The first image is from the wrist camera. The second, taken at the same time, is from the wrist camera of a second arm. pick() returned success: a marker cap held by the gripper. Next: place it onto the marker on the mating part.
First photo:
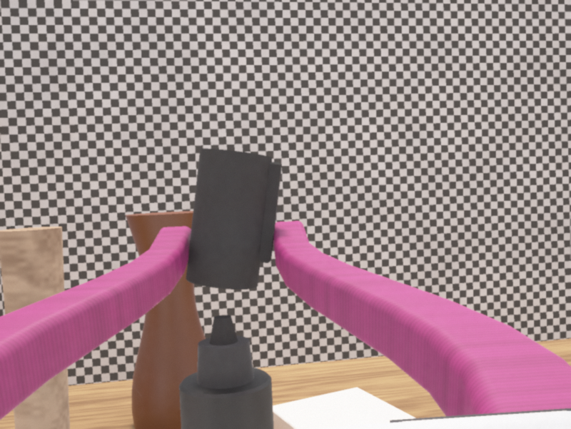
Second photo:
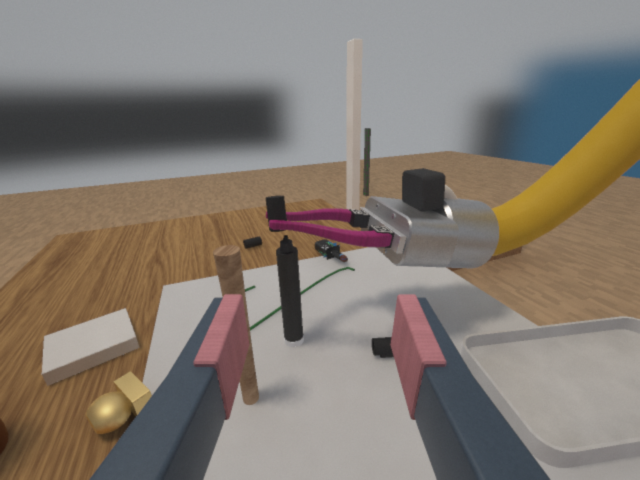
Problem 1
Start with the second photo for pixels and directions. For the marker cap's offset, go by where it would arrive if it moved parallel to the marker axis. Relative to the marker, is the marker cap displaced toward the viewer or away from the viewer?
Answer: Toward the viewer

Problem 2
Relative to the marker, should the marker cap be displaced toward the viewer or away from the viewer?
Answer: Away from the viewer

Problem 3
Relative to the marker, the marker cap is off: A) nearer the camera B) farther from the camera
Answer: A

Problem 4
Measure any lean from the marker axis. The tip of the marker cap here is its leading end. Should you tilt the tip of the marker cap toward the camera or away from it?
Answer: away

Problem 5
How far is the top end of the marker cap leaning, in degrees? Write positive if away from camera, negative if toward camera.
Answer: +9°

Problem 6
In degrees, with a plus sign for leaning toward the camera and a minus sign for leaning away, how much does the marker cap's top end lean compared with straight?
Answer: -9°

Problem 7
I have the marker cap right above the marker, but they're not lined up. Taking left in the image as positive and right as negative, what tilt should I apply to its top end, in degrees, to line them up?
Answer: -2°

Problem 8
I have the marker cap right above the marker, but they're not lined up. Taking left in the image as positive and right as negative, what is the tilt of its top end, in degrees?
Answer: 2°

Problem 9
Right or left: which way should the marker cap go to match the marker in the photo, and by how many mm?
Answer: Right, 5.7 mm

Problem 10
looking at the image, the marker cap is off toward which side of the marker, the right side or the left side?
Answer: the left side

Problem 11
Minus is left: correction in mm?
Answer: 5.7 mm
